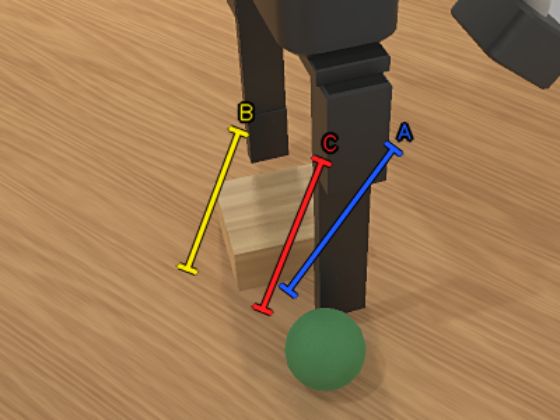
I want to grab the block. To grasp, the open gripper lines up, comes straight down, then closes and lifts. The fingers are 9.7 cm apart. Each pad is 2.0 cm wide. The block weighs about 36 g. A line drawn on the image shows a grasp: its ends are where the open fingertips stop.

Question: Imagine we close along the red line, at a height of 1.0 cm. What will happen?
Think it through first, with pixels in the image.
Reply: Open fingertips: (262, 309) and (321, 161)
Way in: clear.
The fingers overlap it by 1.4 cm from their tips.
Width at the pads: 6.2 cm
Once gripped, the pads press on it about 10° from head-on.
Weight: about 36 g
Center of mass: (282, 224), 0.7 cm horizontally from the middle of where it's gripped
The pads can hold that.
Answer: It's held firmly, and lifts cleanly.
